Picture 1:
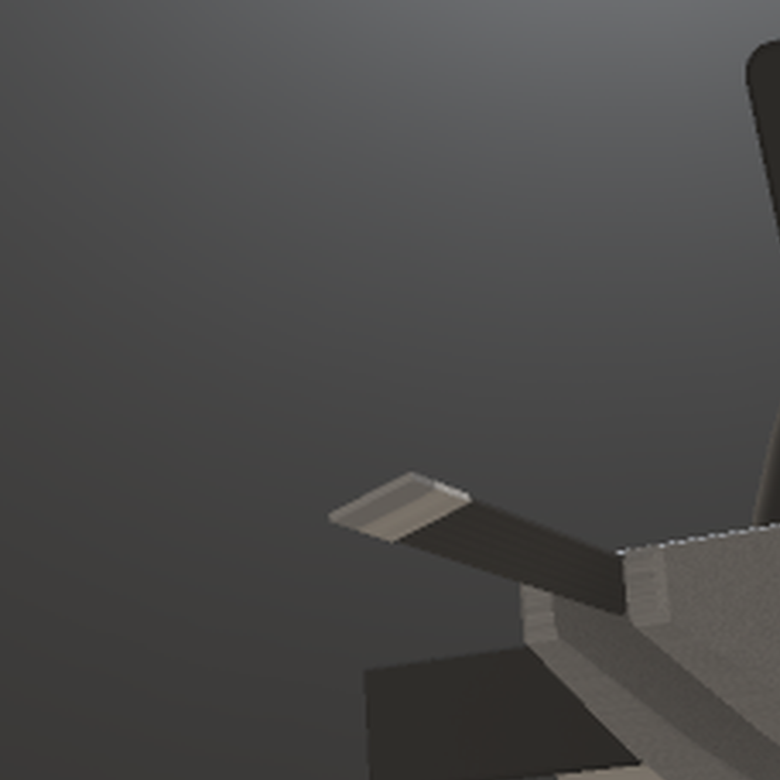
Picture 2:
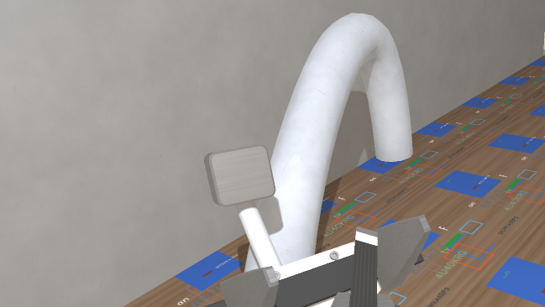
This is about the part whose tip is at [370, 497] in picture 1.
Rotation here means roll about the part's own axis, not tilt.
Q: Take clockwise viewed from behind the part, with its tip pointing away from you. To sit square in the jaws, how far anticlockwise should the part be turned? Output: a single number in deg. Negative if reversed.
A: +15

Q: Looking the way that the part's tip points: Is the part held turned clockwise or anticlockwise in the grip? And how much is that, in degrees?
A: clockwise, 15°

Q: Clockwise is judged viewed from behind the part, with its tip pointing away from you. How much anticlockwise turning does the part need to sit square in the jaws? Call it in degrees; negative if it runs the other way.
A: +15

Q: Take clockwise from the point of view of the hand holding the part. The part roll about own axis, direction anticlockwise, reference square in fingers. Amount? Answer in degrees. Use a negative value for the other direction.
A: -15
